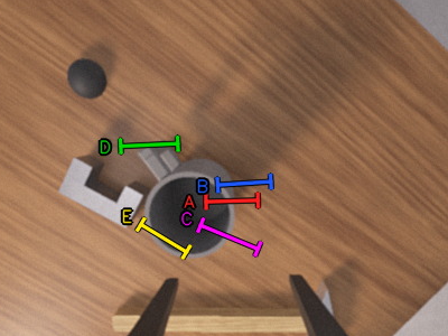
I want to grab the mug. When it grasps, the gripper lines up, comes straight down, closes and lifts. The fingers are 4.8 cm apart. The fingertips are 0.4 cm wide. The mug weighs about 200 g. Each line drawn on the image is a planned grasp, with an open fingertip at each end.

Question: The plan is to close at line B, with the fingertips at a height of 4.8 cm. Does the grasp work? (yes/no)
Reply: yes
